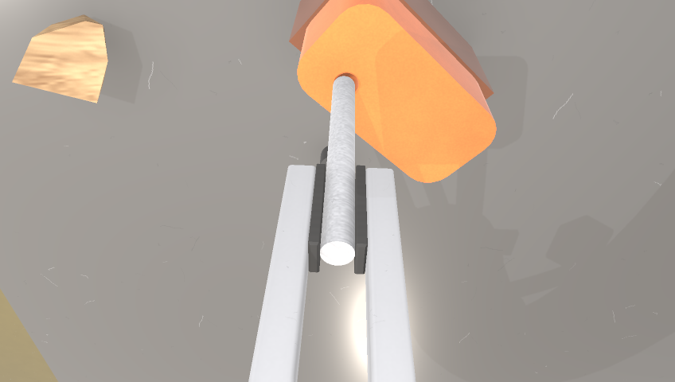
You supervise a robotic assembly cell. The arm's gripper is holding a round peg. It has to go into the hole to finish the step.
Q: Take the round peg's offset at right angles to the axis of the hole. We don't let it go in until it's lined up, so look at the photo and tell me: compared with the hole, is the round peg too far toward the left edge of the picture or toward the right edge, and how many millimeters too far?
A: Toward the left edge, 1.0 mm

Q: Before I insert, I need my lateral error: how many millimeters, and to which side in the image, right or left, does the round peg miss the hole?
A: 1.0 mm, left
